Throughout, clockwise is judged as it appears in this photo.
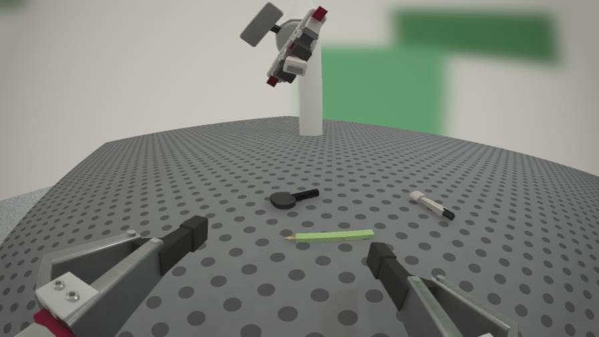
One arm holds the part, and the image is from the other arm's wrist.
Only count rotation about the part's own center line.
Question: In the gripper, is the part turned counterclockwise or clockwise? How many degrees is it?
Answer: Counterclockwise, 19°
